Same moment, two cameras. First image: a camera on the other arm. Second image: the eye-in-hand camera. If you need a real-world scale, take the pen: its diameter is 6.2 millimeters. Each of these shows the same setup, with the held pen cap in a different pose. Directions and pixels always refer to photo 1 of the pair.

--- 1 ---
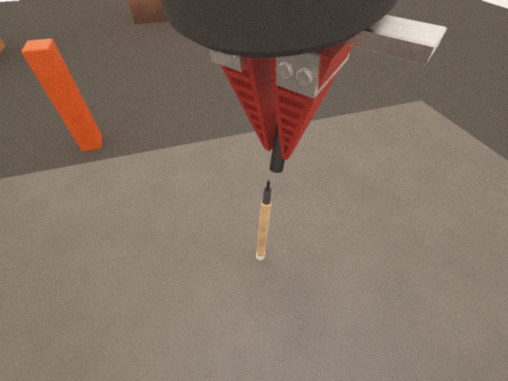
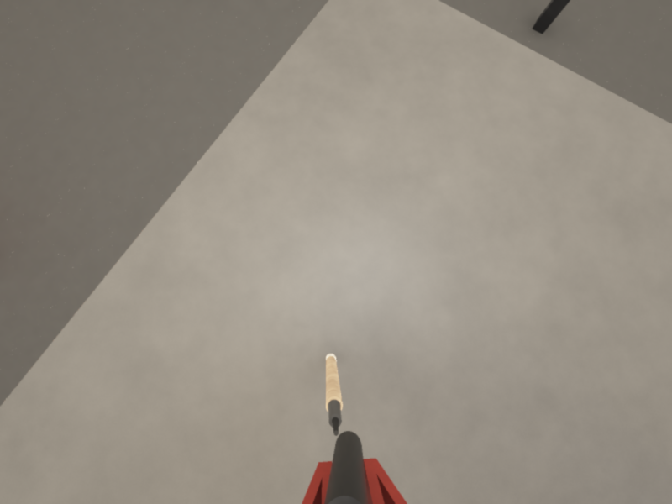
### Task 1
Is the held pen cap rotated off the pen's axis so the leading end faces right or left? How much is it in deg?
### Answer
Left, 2 deg
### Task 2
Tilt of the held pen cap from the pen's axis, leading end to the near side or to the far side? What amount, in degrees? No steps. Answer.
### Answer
Near side, 14 deg
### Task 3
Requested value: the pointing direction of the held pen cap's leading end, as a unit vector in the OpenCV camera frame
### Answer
[-0.08, 0.81, 0.59]

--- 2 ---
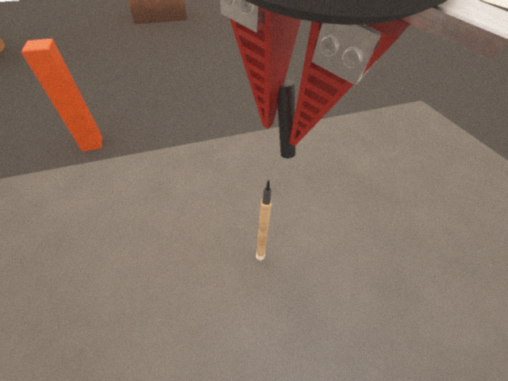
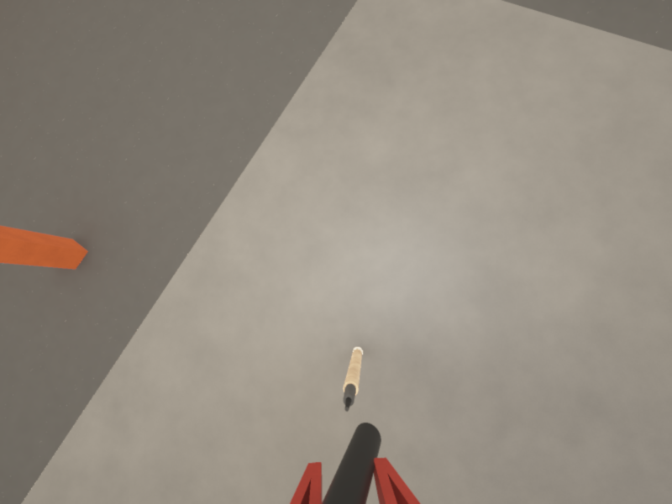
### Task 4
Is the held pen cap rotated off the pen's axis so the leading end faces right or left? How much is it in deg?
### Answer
Right, 10 deg
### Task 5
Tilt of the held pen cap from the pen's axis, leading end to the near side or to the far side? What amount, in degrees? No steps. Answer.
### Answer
Near side, 5 deg
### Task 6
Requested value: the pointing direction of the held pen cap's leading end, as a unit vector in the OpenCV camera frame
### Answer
[0.13, 0.72, 0.68]

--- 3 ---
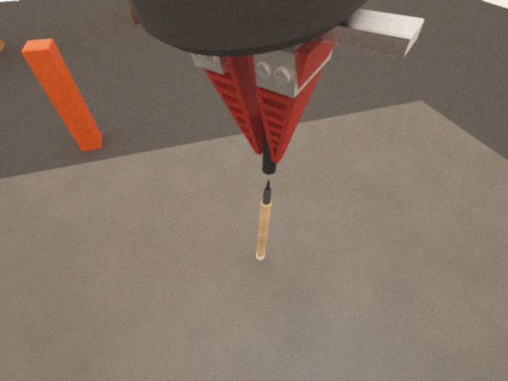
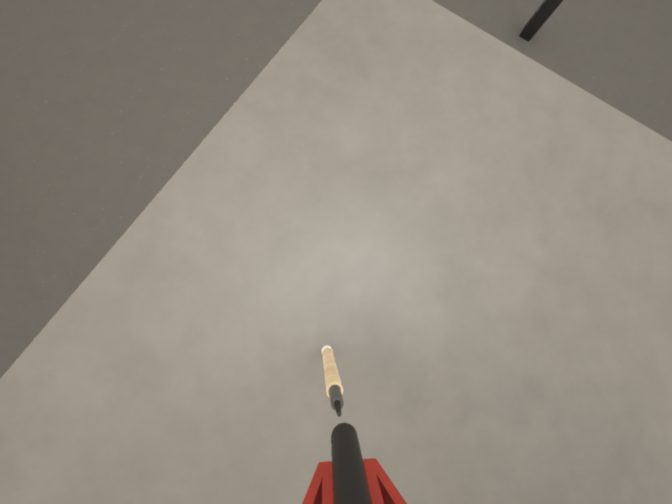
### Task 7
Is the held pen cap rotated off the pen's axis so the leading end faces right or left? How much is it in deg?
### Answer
Right, 2 deg
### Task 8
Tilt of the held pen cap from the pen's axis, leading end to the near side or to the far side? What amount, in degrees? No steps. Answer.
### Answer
Near side, 1 deg
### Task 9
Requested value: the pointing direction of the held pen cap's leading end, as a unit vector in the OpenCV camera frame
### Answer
[0.01, 0.67, 0.75]

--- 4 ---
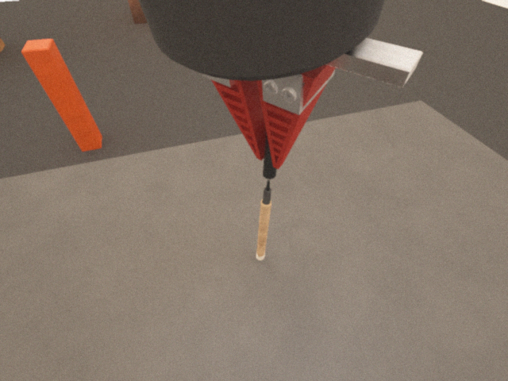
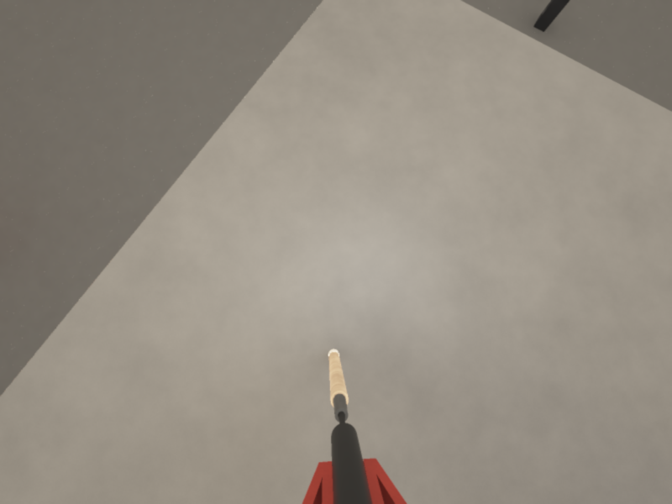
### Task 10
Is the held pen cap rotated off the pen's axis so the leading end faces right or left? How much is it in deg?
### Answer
0 deg
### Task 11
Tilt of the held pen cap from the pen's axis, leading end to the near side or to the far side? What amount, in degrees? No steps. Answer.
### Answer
0 deg
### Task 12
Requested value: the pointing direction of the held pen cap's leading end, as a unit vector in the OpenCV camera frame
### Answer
[-0.02, 0.65, 0.76]

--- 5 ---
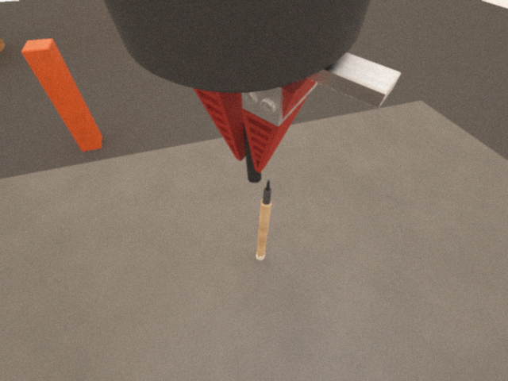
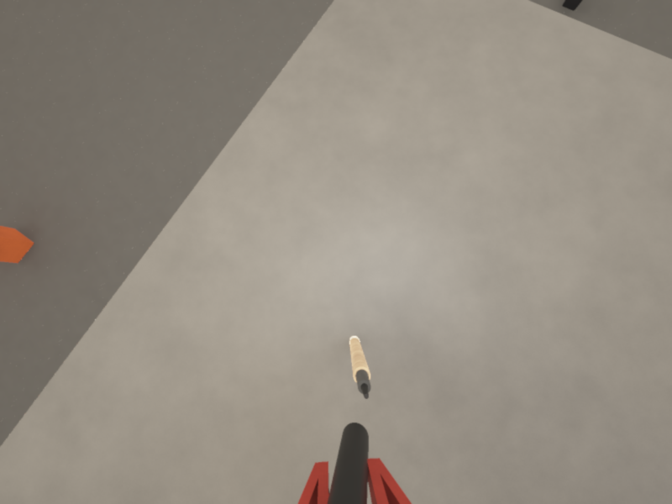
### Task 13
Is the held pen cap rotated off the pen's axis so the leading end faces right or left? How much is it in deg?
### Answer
Right, 6 deg
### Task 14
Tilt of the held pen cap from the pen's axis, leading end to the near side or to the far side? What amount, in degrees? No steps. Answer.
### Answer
Near side, 4 deg
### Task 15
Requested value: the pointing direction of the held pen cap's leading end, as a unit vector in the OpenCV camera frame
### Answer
[0.07, 0.70, 0.71]

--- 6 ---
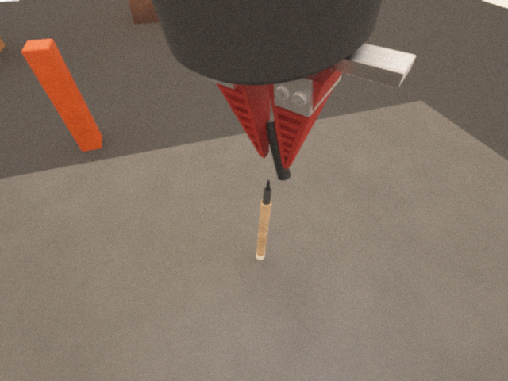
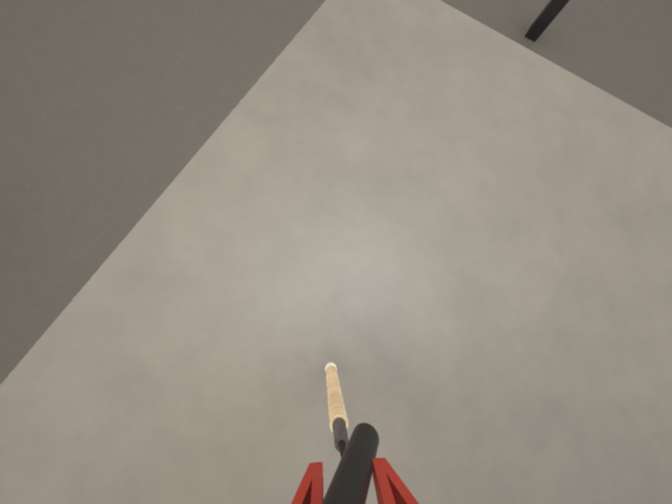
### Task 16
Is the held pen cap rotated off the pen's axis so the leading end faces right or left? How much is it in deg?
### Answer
Right, 18 deg
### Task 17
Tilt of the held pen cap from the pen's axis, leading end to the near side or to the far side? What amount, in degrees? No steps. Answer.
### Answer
Near side, 10 deg
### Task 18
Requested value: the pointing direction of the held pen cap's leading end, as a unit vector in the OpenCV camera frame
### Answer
[0.27, 0.77, 0.58]
